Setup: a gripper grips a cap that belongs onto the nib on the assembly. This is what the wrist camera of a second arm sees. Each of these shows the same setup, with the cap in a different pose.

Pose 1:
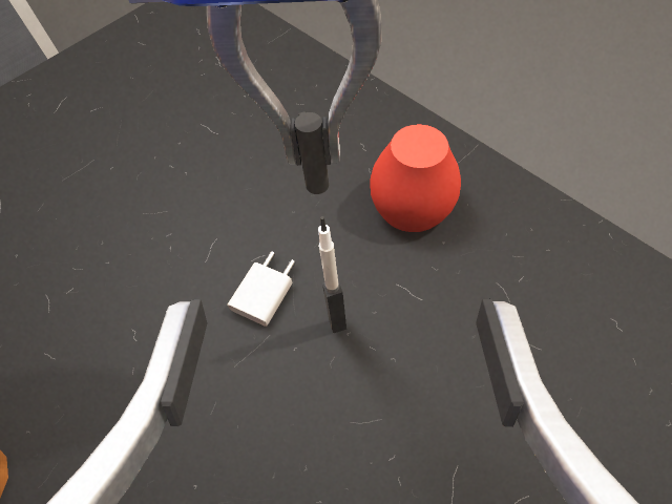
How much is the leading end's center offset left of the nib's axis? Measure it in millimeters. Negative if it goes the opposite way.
0.0

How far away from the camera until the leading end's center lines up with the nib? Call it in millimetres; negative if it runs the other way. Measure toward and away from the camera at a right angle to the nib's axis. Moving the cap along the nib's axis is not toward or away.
0.0

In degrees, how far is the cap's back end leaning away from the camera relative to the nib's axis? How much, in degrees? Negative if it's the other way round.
0.0
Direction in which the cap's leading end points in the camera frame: [0.06, 0.50, 0.86]

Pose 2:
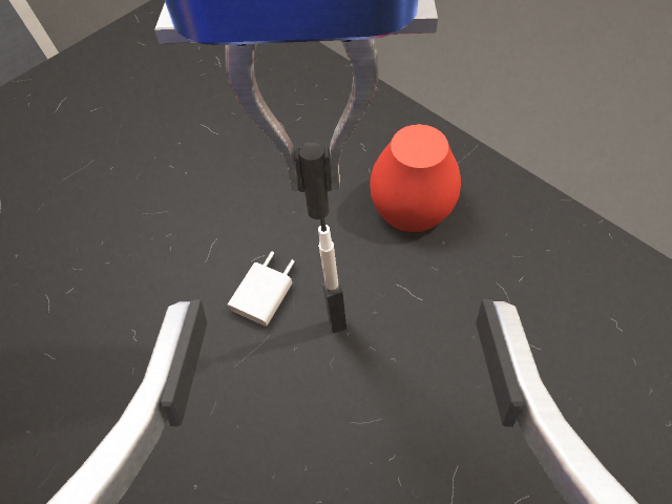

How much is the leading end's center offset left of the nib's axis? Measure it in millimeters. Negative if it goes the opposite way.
1.4

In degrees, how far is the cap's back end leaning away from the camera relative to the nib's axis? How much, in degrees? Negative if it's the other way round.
5.2
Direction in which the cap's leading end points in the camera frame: [0.05, 0.58, 0.81]

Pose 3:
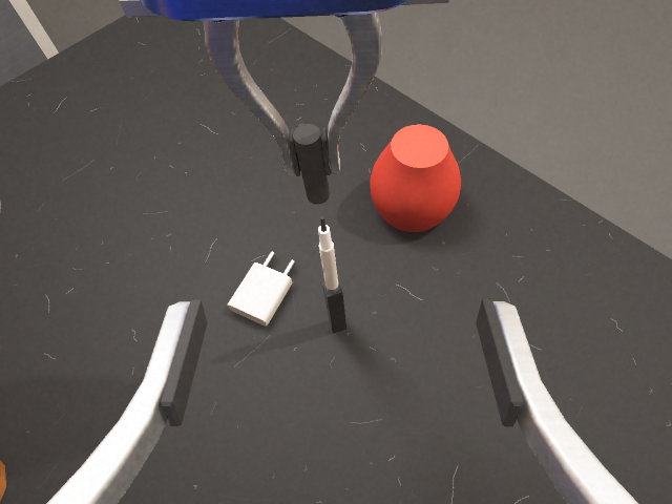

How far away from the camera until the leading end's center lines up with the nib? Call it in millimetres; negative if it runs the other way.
5.1

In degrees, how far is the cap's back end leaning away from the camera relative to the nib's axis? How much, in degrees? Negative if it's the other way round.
-0.6
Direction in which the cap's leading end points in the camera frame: [0.08, 0.49, 0.87]

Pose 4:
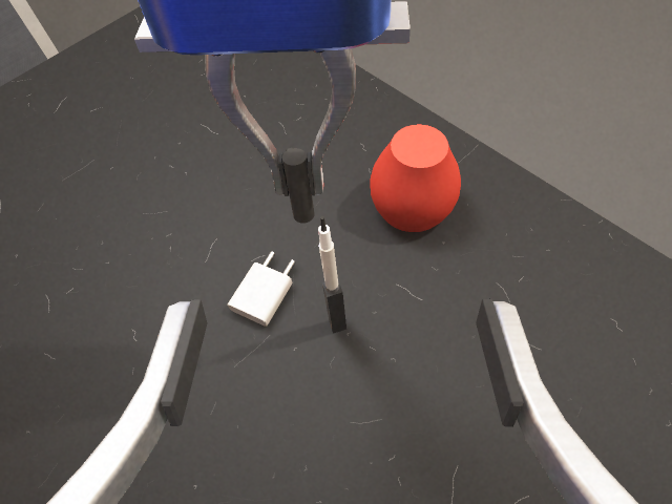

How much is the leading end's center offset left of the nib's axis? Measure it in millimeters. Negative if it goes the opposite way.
9.1

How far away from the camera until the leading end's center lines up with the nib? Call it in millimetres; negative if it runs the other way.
-2.1

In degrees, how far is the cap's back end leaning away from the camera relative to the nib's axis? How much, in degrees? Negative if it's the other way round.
5.1
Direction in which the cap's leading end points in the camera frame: [0.05, 0.58, 0.81]
